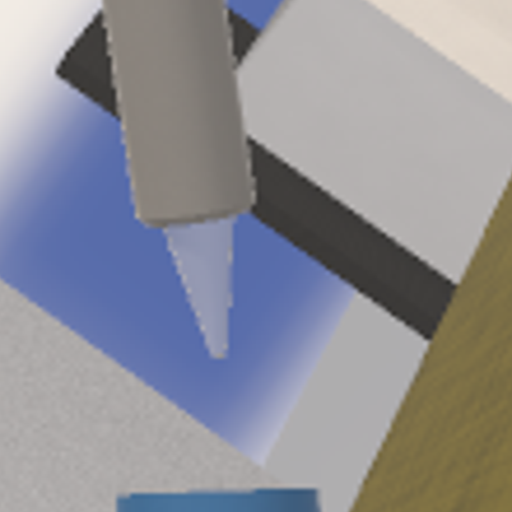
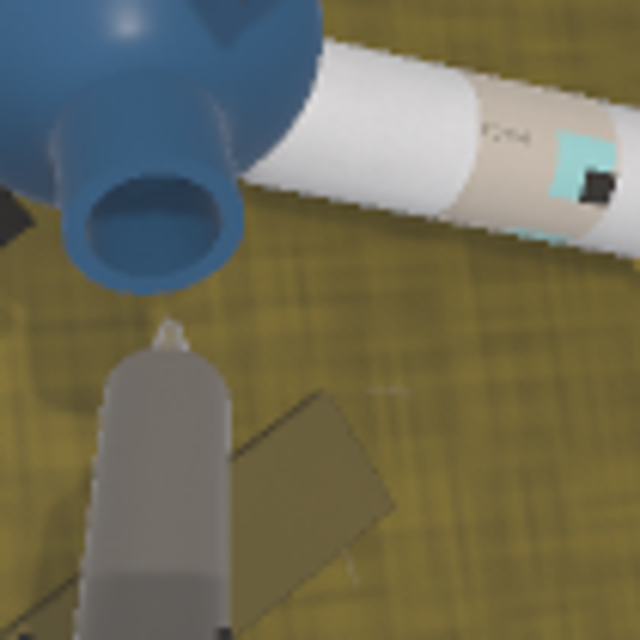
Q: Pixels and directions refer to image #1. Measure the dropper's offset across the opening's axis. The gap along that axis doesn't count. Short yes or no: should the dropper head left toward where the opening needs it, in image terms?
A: Yes
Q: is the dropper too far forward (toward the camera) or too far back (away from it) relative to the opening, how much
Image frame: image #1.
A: too far back, 1.3 mm
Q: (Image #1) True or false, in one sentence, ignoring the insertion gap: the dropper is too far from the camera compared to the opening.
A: True, it is too far from the camera.
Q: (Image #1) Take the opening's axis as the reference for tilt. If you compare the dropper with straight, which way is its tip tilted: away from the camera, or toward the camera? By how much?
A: Away from the camera, 17 degrees
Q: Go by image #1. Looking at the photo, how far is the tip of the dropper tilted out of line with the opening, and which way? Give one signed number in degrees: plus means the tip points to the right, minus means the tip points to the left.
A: 6°
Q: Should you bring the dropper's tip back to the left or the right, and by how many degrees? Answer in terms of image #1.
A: The left, 6°
